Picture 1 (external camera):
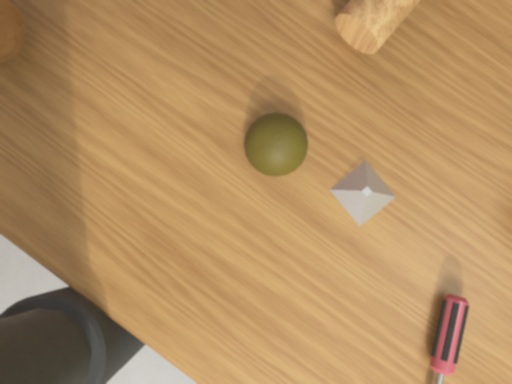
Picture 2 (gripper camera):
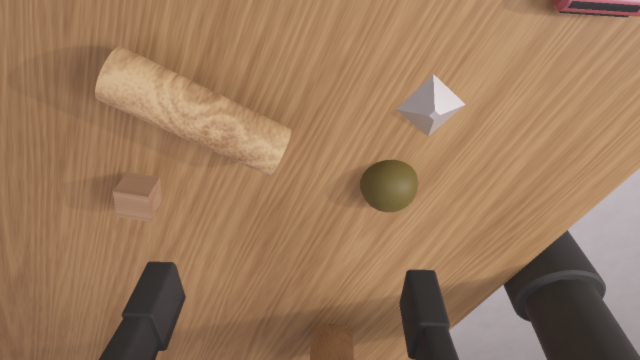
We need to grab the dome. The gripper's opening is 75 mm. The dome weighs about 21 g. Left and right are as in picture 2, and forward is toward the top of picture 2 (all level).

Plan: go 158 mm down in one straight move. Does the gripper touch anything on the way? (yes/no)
no
